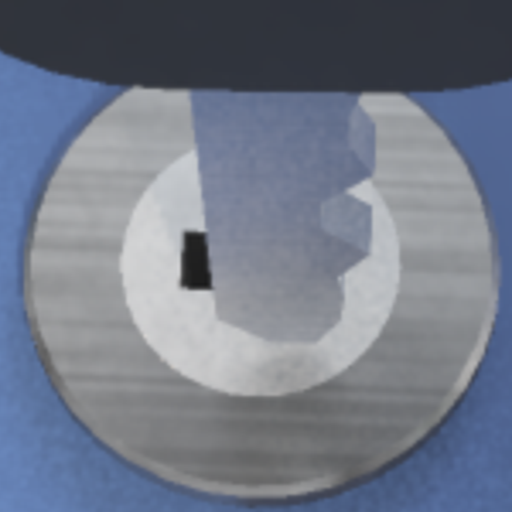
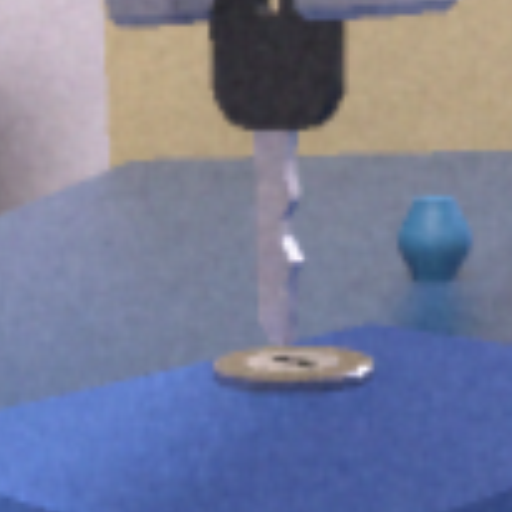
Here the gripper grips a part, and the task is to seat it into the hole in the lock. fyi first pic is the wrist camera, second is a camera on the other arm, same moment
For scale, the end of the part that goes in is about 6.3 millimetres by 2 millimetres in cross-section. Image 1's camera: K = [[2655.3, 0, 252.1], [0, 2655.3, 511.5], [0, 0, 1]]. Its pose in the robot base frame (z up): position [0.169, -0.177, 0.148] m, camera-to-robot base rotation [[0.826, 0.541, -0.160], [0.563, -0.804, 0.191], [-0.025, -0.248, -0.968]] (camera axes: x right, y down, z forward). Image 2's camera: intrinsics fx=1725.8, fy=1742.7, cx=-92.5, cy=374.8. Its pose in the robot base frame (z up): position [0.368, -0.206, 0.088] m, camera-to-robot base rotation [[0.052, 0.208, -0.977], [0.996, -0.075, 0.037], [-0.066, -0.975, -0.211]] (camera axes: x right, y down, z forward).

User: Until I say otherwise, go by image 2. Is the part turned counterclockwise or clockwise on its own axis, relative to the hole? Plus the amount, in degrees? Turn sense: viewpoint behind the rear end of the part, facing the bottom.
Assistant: counterclockwise, 1 degree
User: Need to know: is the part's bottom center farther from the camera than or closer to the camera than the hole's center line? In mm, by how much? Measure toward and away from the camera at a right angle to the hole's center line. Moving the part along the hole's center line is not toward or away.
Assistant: closer, 3.8 mm
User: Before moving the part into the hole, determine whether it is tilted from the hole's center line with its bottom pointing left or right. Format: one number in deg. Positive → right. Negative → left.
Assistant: 0
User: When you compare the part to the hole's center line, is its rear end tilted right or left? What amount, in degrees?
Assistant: 0 degrees
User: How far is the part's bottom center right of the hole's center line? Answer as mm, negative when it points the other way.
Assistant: -1.3
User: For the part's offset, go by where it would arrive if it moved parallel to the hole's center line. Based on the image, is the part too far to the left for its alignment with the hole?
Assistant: Yes
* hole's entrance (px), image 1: (260, 263)
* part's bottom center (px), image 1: (293, 320)
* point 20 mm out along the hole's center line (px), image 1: (248, 78)
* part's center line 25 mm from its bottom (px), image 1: (286, 82)
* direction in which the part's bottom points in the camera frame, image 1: [0.02, 0.25, 0.97]
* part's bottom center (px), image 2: (281, 343)
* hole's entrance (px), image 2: (292, 361)
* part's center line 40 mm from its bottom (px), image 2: (275, 30)
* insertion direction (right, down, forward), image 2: [0.07, 0.98, 0.21]
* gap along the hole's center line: 3.2 mm
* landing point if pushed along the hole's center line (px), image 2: (282, 367)
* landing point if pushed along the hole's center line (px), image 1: (294, 344)
